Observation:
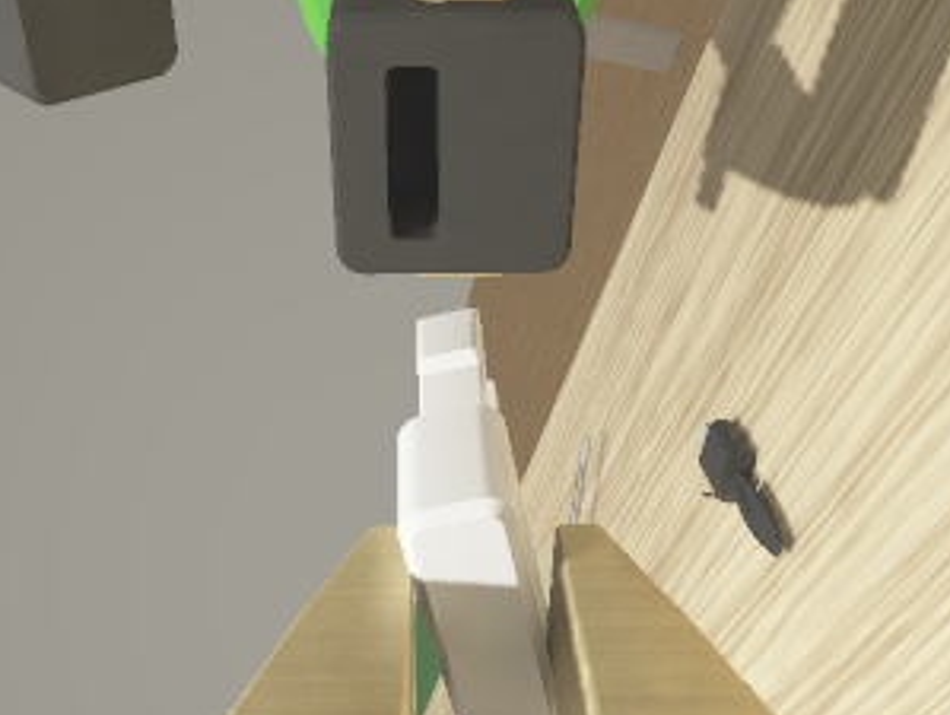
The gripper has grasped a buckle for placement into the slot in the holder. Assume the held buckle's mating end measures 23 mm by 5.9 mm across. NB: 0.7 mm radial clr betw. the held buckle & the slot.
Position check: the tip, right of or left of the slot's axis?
Right
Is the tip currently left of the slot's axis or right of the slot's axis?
Right
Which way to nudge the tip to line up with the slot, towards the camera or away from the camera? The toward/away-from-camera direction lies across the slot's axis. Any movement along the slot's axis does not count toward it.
Towards
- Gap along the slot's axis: 62.1 mm
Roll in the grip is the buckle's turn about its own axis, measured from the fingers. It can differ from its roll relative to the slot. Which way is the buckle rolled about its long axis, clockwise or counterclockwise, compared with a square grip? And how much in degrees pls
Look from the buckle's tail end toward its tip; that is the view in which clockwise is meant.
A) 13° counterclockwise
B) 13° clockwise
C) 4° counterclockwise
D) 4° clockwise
A
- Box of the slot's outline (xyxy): [385, 66, 439, 239]
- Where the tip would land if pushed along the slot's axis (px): (452, 167)
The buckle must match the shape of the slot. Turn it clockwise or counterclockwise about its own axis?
Clockwise
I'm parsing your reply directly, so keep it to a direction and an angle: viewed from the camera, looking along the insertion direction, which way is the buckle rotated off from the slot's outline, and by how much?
counterclockwise 13°
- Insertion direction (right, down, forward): [-0.01, -0.64, 0.77]
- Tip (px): (468, 402)
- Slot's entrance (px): (413, 157)
